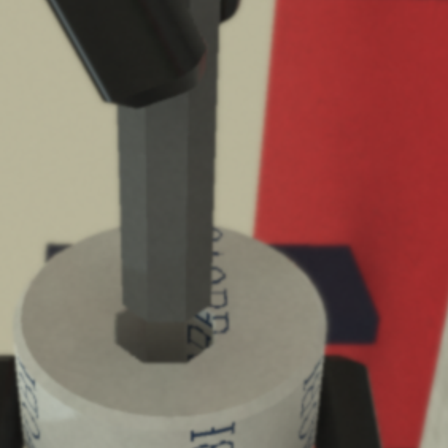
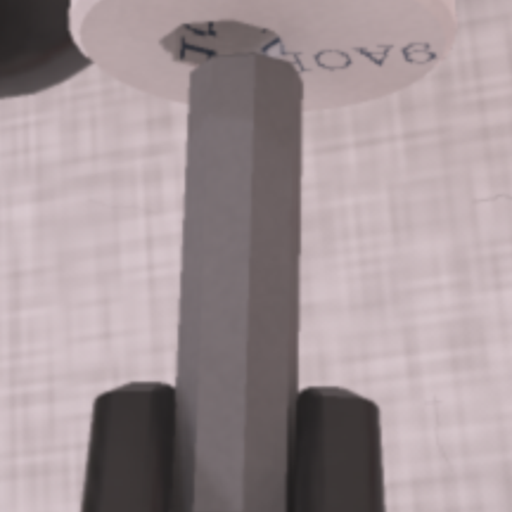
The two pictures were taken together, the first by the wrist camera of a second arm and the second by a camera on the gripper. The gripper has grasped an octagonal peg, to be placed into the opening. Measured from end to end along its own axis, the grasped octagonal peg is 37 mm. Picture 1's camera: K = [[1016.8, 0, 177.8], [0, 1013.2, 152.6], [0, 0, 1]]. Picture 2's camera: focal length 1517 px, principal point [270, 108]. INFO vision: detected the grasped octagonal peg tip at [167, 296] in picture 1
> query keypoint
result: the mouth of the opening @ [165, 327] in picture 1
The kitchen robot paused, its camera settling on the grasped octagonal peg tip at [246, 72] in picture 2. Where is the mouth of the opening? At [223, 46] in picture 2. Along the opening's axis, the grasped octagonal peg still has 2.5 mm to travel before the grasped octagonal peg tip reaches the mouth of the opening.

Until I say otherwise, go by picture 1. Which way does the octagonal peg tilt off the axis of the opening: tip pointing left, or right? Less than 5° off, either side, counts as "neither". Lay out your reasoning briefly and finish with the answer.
Tip at [167, 296]
20 mm back along its center line: [167, 127]
If it were straight, that would be at [167, 127]
The difference has a component of 0.0 px right
At about 10.91 px/mm, that's 0.0 / 10.91 = 0.0 mm
Its tail end leans asin(0.0 / 20) = 0° that way
Answer: neither
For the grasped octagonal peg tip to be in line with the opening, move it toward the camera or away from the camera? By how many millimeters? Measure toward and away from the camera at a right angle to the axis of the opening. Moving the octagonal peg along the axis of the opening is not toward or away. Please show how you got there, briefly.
Picture 1: tip at [167, 296], opening at [165, 327]
Picture 2: tip at [246, 72], opening at [223, 46]
Let g be the gap along the axis, d the offset away from picture 1's camera, and s the offset to the right in picture 1
s ≈ 0.2 mm
In picture 1 it looks 3.2 mm out along the axis: 0.75 g + 0.66 d = 3.2
In picture 2 it looks 2.0 mm across the axis (right is positive): 0.96 d + 0.28 s = 2.0
Solving: g = 2.5 mm, d = 2.0 mm
Answer: toward, 2.0 mm
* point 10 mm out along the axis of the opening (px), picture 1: [164, 249]
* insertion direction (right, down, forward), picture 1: [-0.01, 0.85, 0.53]
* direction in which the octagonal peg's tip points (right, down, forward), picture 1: [-0.01, 0.85, 0.53]
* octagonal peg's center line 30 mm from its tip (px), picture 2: [236, 432]
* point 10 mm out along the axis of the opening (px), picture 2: [219, 157]
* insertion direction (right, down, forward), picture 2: [0.02, -0.93, 0.37]
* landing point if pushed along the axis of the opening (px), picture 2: [247, 45]
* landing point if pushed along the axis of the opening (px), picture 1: [166, 314]
